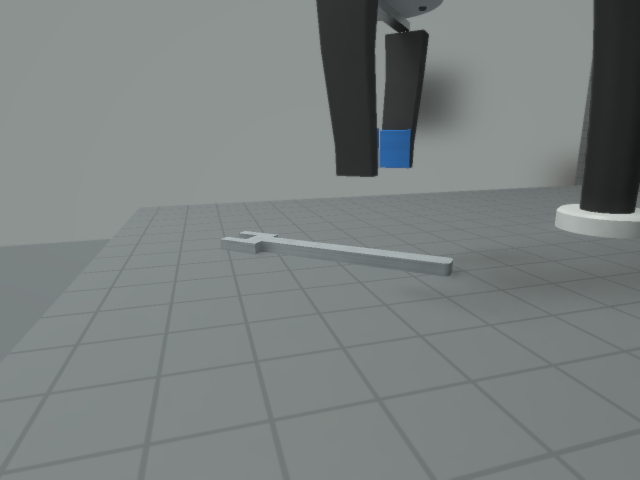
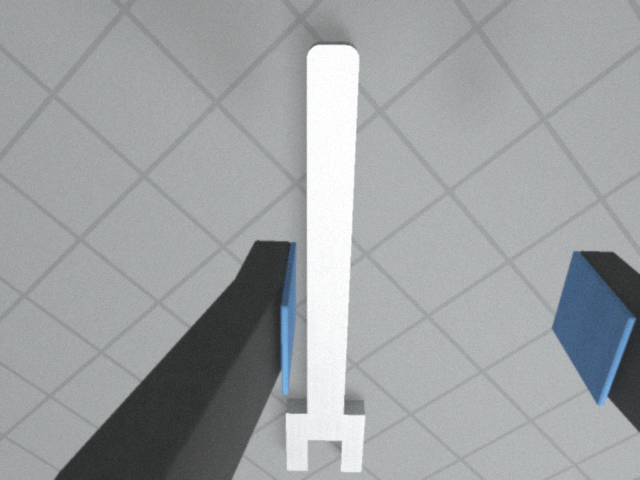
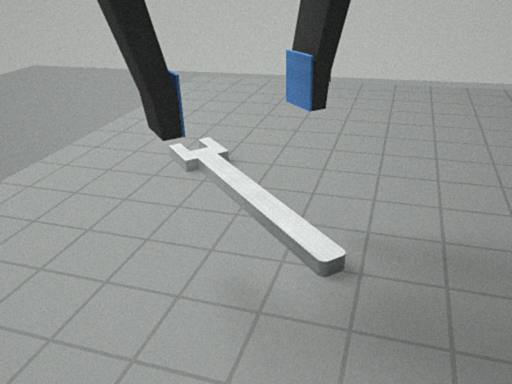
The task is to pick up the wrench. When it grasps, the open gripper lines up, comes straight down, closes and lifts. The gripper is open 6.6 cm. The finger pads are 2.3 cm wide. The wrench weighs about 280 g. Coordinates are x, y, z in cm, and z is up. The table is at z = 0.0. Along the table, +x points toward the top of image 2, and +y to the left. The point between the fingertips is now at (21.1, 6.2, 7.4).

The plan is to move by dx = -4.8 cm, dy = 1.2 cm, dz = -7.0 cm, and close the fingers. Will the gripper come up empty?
No.

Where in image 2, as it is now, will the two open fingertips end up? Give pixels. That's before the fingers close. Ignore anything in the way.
(279, 289) and (441, 295)

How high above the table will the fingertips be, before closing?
0.4 cm

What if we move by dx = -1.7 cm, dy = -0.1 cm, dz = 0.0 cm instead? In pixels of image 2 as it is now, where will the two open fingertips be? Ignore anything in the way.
(302, 337) and (552, 346)
